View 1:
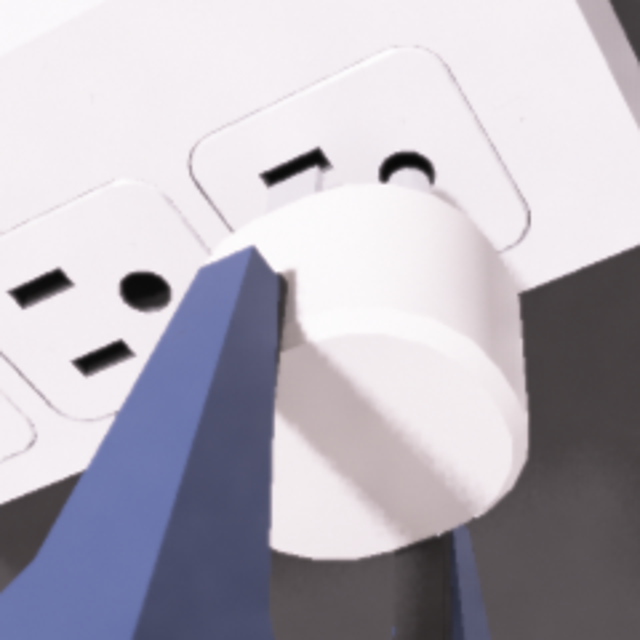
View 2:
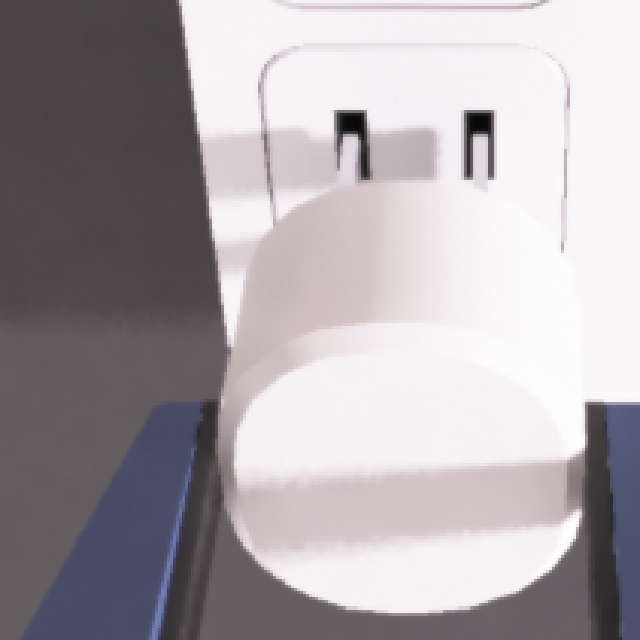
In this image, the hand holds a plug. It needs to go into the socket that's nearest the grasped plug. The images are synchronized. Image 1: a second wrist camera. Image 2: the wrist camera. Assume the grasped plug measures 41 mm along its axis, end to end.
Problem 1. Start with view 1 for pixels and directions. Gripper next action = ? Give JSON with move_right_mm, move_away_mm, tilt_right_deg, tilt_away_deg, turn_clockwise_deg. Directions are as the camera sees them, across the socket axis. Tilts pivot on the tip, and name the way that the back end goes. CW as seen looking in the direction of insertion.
{"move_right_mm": -0.2, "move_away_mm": 0.3, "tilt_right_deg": 0, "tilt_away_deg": 0, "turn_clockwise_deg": 0}

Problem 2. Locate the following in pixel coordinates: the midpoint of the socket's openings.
[362, 195]

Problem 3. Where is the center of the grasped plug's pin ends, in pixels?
[363, 203]

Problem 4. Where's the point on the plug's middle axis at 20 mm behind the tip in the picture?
[357, 313]

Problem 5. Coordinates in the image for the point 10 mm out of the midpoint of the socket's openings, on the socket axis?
[359, 246]

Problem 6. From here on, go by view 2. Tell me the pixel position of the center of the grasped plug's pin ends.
[418, 204]

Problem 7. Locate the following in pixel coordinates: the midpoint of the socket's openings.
[417, 188]

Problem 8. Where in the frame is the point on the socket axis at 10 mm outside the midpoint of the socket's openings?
[413, 247]

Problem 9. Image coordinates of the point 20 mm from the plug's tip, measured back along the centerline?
[411, 330]

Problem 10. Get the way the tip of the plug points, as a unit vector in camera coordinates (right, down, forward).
[0.00, -0.67, 0.74]

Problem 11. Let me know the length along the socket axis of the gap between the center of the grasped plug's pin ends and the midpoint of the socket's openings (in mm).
2.3

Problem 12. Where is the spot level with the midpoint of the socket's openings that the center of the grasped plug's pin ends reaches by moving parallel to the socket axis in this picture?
[419, 191]

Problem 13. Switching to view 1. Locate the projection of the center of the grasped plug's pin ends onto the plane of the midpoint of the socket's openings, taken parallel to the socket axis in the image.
[364, 192]
